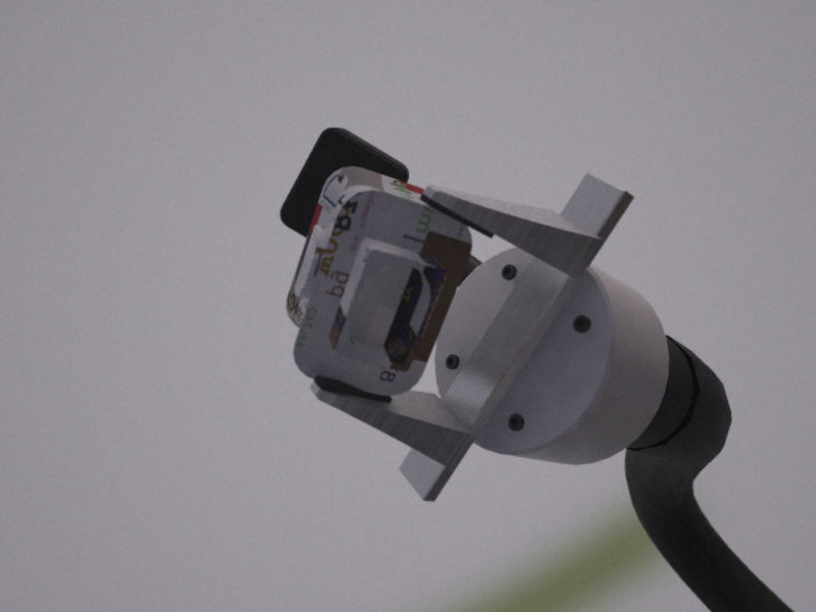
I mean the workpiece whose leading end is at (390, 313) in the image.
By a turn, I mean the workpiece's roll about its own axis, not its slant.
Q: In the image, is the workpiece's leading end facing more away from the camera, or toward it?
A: Toward

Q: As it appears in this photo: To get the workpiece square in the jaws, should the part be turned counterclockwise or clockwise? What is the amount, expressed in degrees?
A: 11 degrees clockwise

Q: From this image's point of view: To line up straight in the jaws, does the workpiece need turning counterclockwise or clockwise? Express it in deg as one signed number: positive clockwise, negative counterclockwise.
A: 11

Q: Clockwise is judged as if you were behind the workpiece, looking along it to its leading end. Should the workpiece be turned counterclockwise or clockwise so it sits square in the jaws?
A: Counterclockwise

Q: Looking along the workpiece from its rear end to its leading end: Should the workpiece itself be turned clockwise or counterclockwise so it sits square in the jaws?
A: Counterclockwise
